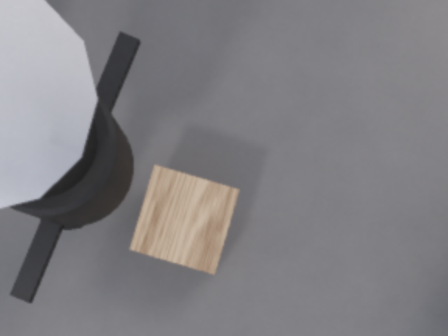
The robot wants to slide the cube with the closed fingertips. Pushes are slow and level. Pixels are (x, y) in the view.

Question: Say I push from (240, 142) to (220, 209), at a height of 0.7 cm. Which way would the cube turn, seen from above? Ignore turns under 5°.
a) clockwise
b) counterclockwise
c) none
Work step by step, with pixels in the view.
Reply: In the view, it goes mostly down.
The center of mass is at (186, 222).
The push's line passes right of the center of mass.
Pushing down, right of the center of mass, turns it clockwise.
Answer: a
